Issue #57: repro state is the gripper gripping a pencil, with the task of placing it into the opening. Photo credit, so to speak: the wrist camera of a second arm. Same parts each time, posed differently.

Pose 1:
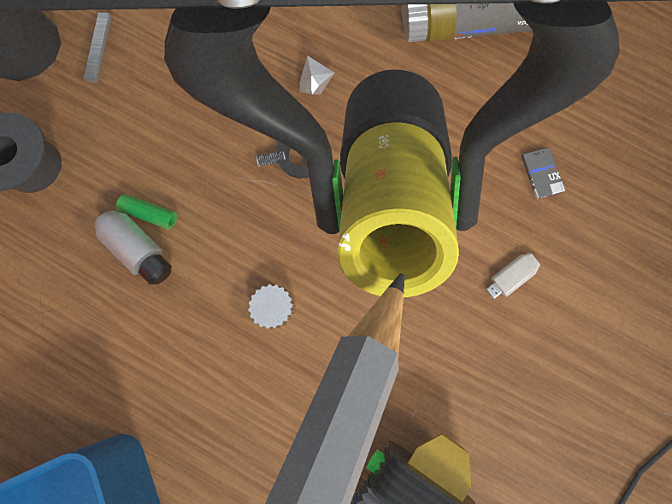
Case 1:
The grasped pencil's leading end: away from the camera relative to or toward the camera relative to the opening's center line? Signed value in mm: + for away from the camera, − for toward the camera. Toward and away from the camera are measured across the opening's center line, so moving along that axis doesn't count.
4
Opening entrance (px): (398, 257)
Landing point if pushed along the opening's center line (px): (402, 273)

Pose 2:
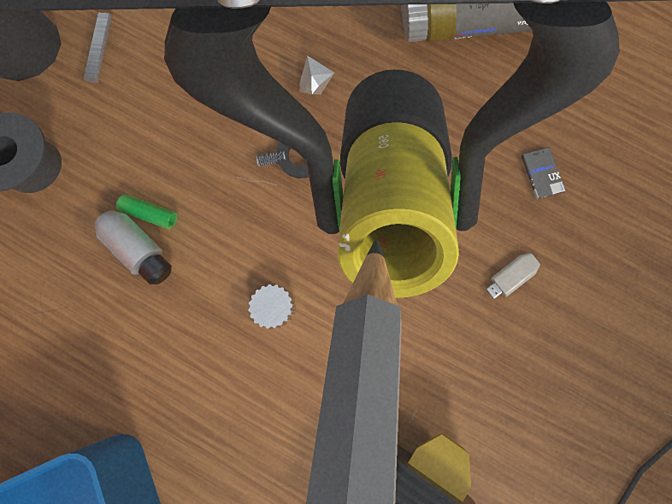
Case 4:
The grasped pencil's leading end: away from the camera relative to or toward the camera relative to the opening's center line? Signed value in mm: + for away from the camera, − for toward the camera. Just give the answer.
-3
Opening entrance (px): (398, 257)
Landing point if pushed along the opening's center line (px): (376, 242)

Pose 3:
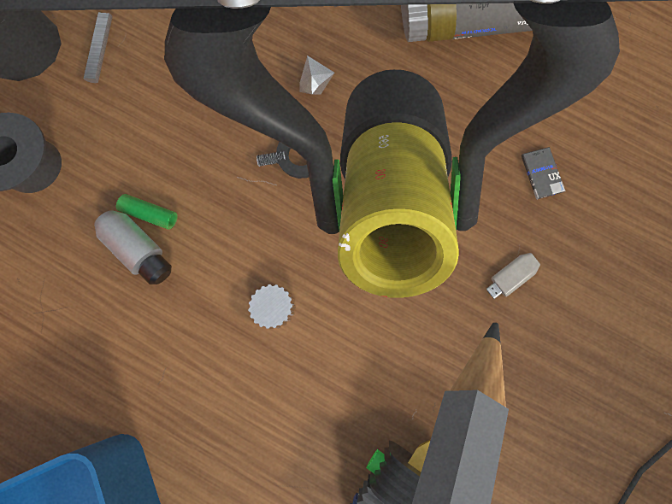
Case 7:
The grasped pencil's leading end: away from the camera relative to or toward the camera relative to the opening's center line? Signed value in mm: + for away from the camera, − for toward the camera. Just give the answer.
8
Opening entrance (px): (398, 257)
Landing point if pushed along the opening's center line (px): (486, 281)

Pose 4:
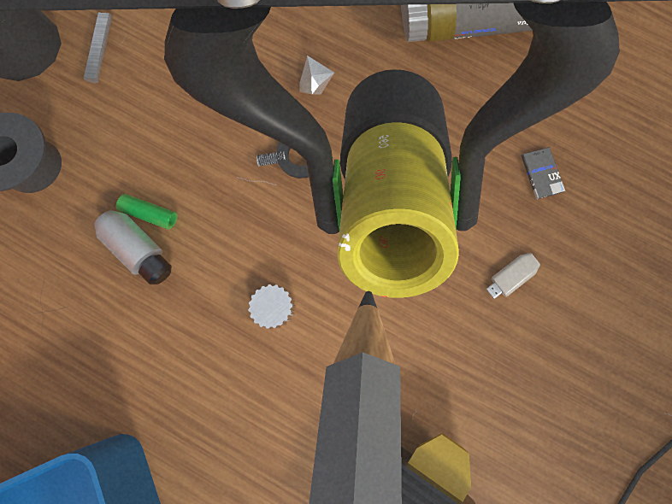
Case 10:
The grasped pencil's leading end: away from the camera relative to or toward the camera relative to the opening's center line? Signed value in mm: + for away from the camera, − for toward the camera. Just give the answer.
-3
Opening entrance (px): (398, 257)
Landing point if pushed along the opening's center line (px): (370, 242)

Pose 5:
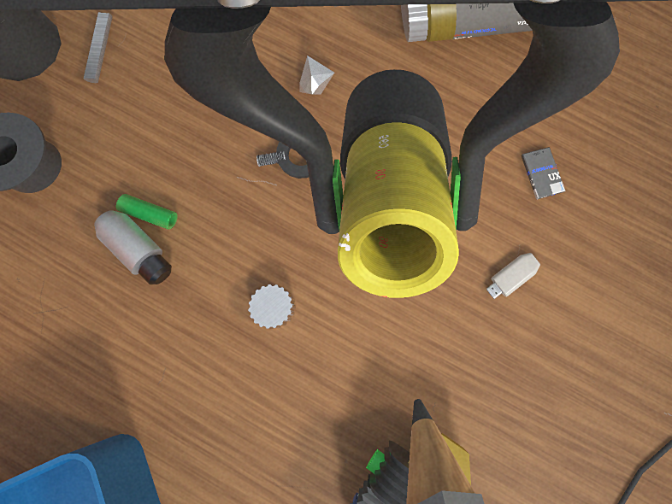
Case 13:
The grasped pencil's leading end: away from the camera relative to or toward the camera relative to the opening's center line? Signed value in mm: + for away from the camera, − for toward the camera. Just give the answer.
4
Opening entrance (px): (398, 257)
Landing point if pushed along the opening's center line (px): (411, 275)

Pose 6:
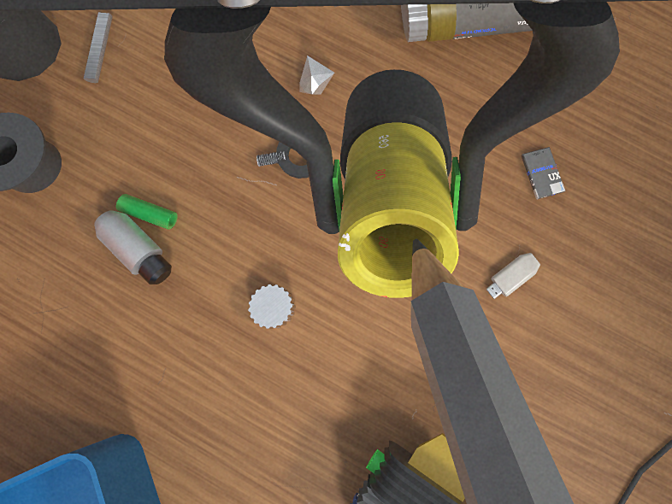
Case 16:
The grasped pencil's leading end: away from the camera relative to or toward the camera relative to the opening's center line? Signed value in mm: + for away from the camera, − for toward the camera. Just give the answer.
-4
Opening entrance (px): (398, 257)
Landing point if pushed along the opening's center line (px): (415, 240)

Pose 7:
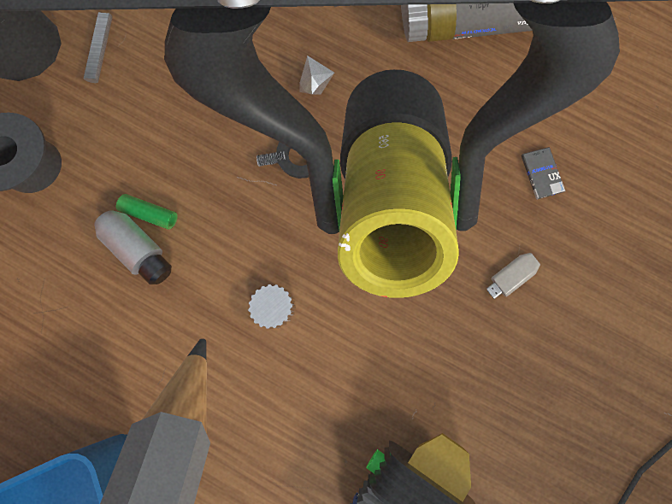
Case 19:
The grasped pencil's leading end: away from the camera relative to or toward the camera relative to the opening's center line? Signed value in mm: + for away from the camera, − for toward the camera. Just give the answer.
12
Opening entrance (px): (398, 257)
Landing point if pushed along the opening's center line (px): (221, 284)

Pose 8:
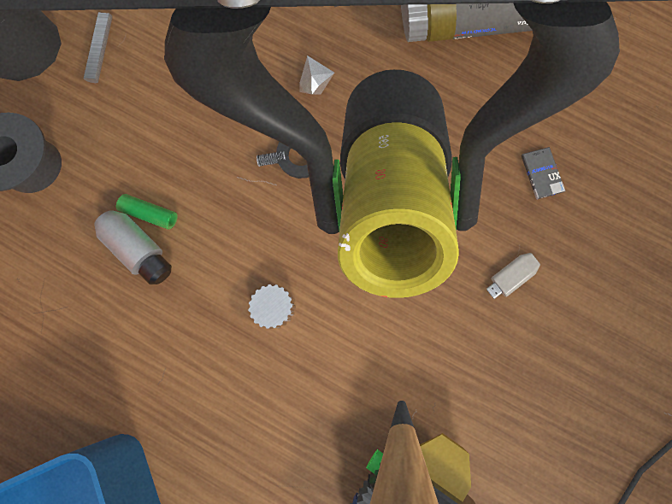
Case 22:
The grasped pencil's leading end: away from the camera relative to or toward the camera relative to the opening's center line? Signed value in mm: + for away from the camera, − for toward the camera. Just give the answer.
0
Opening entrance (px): (398, 257)
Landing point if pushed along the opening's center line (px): (398, 257)
